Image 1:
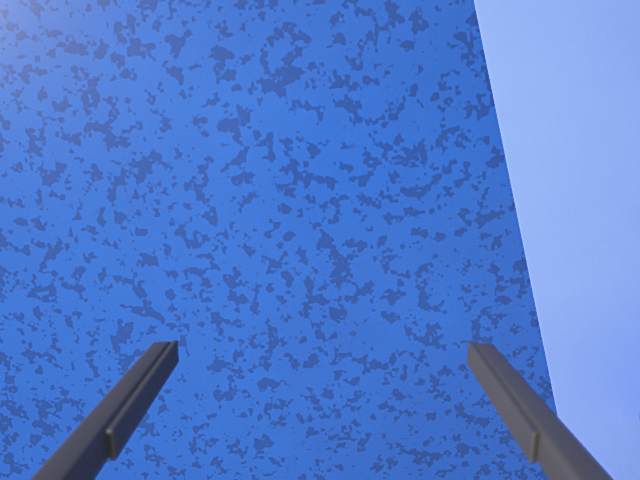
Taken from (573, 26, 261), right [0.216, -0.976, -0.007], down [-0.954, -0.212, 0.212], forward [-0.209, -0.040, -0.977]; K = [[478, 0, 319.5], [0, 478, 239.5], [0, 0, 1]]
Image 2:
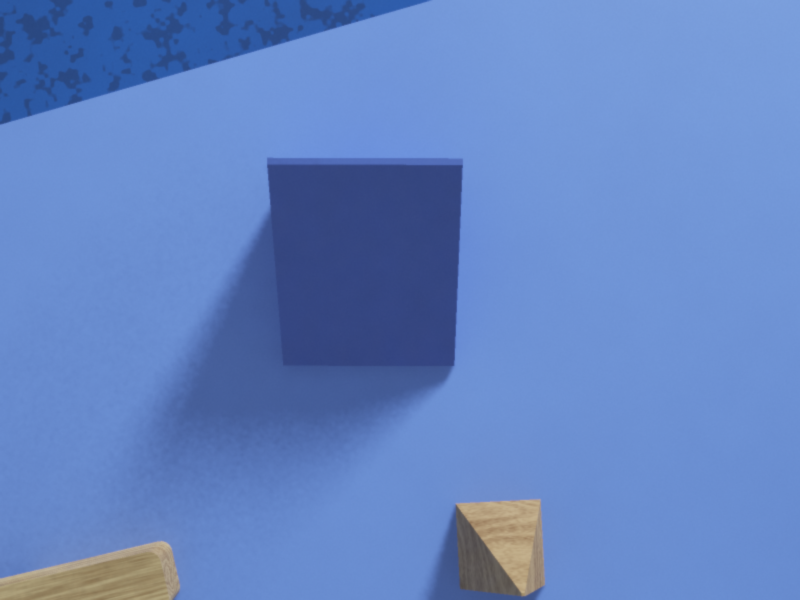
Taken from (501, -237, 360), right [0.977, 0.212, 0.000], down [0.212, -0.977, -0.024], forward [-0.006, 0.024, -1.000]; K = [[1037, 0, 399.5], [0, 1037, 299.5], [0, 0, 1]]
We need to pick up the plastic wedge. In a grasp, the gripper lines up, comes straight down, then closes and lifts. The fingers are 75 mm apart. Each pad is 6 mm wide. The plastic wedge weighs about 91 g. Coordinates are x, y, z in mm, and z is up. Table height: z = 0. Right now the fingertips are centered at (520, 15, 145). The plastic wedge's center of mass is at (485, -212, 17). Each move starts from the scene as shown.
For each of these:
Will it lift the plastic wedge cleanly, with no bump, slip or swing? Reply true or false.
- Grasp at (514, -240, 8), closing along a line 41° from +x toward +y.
false
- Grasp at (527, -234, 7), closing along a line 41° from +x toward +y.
false
